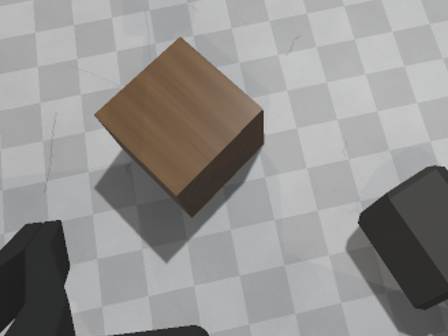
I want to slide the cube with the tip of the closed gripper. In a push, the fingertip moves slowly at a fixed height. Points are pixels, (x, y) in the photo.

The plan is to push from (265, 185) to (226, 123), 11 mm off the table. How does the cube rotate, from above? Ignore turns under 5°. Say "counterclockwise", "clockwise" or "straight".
counterclockwise
